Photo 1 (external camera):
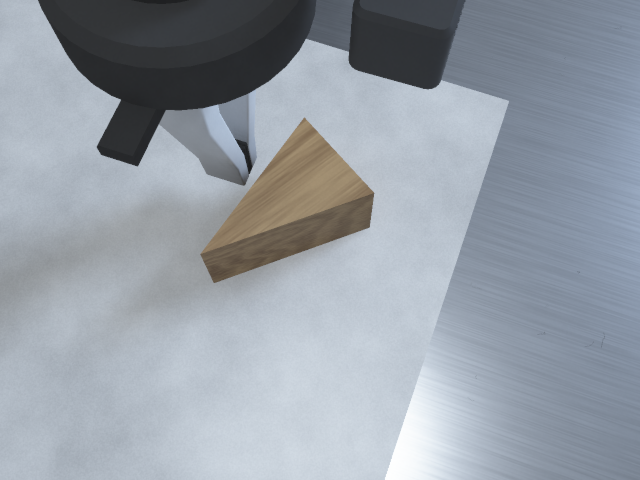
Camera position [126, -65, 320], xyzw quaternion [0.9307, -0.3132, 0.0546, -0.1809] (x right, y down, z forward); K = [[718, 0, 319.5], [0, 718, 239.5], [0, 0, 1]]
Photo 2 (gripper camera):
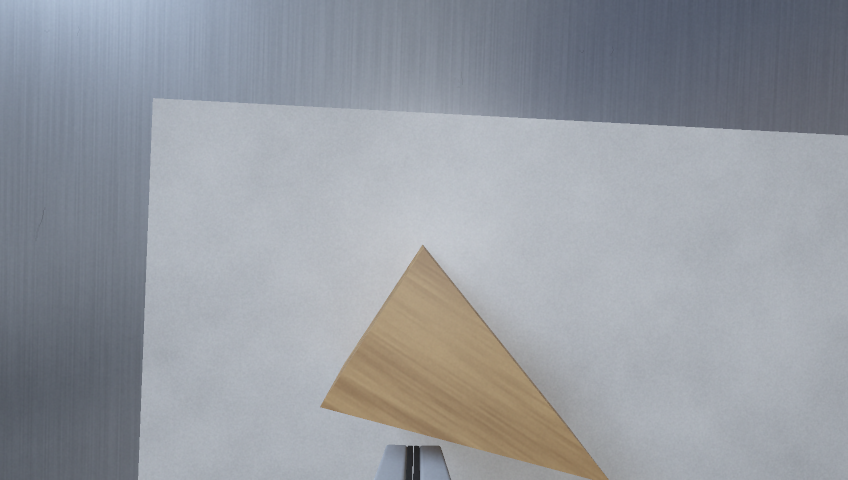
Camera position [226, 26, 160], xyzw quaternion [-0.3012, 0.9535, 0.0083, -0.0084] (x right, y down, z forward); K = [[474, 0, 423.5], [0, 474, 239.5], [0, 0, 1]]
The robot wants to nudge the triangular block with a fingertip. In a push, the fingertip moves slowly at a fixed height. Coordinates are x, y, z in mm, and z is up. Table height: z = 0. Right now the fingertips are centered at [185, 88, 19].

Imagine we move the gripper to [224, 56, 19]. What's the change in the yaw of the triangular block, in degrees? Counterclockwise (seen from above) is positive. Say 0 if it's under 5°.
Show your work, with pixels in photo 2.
The push goes from [412, 477] to [369, 316].
In photo 2, it goes mostly up.
The center of mass is at [448, 360].
The push's line passes left of the center of mass.
Pushing up, left of the center of mass, turns it clockwise.
Answer: -38

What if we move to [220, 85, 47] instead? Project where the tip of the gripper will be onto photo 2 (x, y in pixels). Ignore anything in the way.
[301, 443]

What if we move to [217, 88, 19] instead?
[324, 417]

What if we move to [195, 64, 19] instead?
[432, 391]
